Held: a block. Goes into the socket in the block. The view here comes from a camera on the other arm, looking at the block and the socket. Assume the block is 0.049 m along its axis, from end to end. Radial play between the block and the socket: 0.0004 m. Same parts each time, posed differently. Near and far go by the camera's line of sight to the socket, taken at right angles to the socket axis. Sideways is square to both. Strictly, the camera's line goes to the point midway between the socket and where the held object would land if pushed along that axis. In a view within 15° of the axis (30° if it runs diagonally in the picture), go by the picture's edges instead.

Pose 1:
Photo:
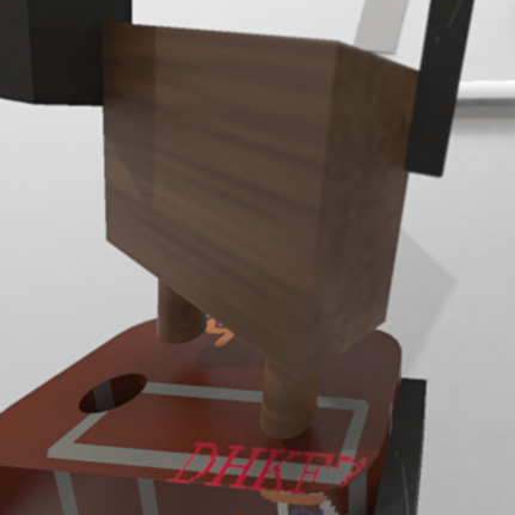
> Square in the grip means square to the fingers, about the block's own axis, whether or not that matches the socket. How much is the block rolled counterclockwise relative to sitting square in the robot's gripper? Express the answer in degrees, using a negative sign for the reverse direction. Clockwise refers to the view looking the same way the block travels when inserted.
-26
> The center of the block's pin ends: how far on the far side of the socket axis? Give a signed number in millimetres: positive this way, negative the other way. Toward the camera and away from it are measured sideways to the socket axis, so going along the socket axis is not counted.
0

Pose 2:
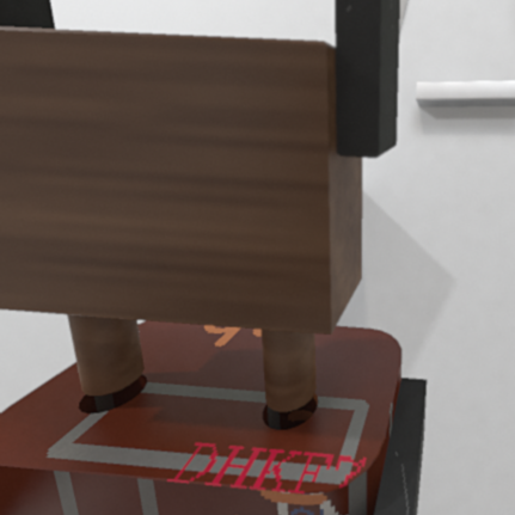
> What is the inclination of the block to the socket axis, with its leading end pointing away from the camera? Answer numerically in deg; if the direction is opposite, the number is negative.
0
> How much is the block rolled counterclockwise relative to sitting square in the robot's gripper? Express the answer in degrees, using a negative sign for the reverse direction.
-1
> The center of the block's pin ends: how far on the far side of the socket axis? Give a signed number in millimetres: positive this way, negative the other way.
0

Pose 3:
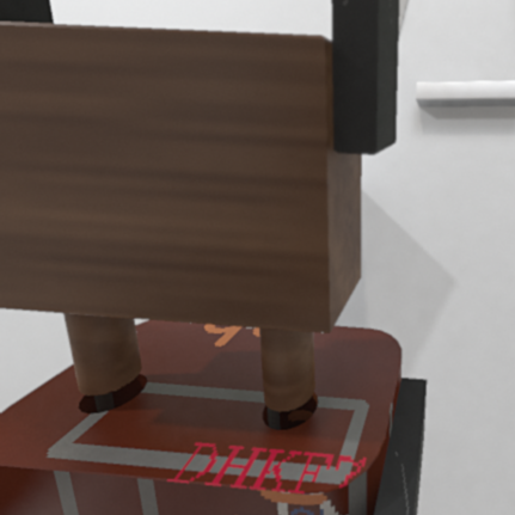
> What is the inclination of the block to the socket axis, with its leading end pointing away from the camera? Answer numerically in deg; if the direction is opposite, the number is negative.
0
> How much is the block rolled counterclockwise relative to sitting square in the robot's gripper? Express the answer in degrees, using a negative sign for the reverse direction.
0
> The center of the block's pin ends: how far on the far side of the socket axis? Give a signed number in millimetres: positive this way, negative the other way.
0

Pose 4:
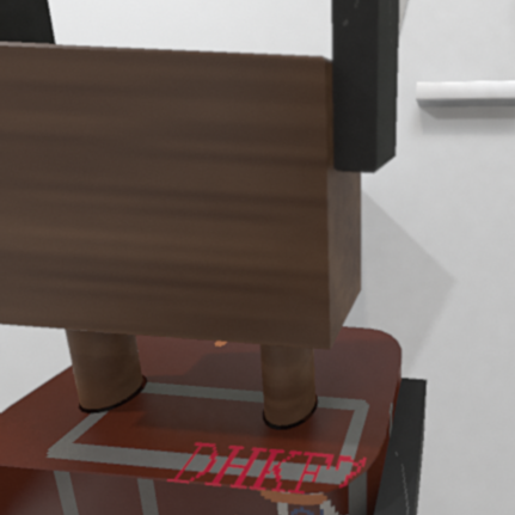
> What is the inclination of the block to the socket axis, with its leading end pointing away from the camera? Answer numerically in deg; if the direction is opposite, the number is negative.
0
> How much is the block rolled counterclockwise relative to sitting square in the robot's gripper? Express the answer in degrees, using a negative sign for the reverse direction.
0
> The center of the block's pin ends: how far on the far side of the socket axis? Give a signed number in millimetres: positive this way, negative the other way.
0

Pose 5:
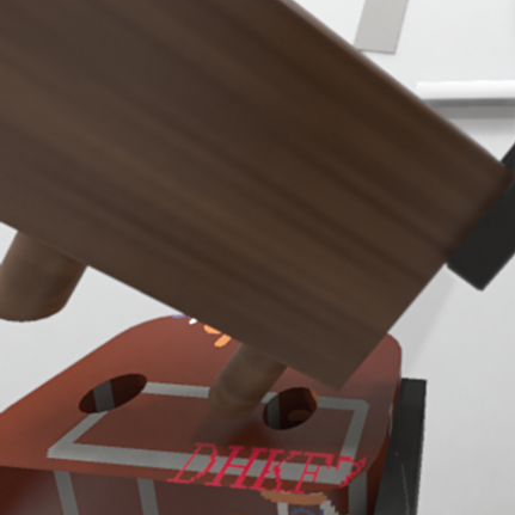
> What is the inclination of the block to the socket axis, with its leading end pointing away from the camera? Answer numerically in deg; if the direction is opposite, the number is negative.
25
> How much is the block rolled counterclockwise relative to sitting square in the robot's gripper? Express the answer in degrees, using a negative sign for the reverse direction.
8
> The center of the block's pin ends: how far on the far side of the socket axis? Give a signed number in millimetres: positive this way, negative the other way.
0
